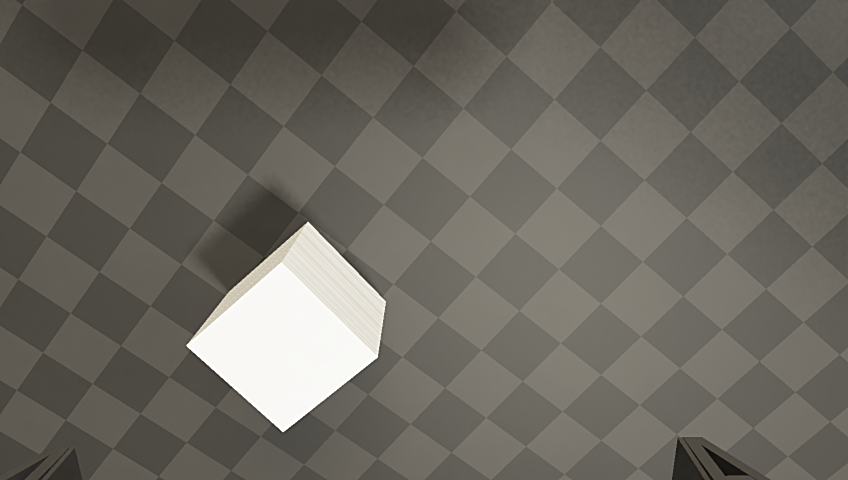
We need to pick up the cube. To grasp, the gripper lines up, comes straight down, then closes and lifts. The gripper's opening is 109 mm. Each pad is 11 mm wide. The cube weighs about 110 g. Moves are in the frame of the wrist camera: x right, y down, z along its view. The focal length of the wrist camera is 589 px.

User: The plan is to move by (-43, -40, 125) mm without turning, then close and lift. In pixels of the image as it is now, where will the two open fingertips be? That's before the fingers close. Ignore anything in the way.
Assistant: (156, 246) and (430, 241)

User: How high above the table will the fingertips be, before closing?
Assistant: 19 mm

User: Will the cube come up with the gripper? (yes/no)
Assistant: no
